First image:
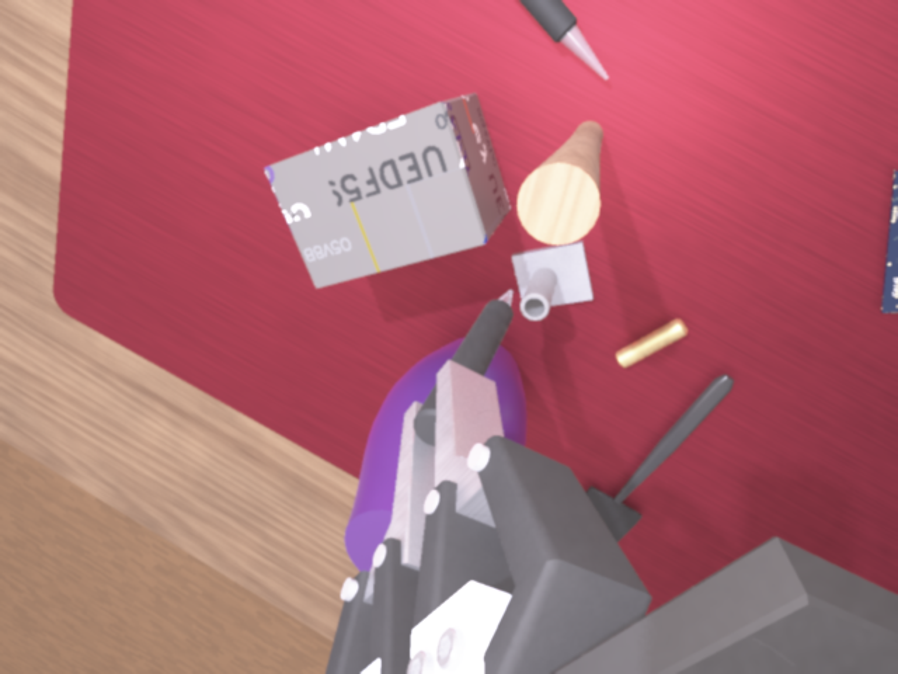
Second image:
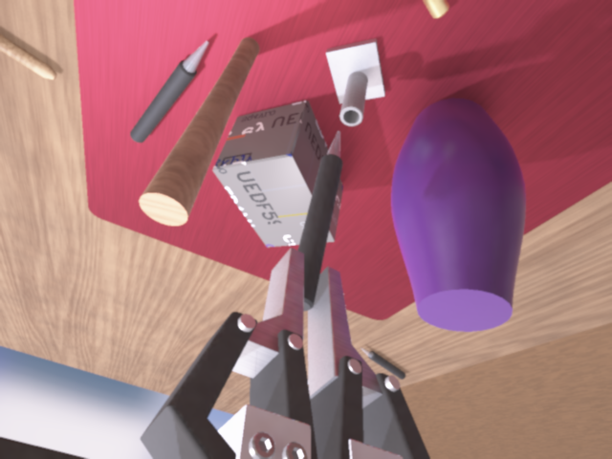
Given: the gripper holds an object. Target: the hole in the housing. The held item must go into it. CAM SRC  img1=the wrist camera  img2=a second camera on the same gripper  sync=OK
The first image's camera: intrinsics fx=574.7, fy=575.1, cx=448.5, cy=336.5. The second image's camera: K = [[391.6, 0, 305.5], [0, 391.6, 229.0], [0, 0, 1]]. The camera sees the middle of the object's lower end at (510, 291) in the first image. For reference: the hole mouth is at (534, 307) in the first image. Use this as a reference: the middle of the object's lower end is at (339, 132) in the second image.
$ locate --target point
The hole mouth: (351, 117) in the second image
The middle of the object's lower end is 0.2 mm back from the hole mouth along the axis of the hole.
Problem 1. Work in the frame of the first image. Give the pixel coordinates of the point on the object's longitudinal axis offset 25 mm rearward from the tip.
(497, 315)
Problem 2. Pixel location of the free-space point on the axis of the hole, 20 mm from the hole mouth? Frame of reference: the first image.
(526, 329)
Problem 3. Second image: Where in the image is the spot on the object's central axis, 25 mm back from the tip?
(331, 165)
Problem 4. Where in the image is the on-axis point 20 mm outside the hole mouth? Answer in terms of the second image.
(346, 143)
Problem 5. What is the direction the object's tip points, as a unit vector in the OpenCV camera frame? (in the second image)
[0.20, -0.78, 0.59]
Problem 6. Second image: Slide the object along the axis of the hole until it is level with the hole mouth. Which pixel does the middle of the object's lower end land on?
(339, 132)
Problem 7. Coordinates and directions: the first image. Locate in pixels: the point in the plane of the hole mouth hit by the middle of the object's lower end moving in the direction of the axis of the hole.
(510, 291)
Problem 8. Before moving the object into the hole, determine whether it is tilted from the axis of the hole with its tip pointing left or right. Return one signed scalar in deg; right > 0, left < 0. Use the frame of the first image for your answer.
1
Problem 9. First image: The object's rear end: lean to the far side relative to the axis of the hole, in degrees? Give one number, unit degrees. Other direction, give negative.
-1
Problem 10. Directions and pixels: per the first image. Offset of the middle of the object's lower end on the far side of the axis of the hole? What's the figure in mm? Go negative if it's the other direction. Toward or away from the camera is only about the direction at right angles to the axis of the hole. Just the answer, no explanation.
-2.5
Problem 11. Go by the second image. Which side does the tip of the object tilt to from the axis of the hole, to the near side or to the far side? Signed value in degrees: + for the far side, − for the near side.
-1
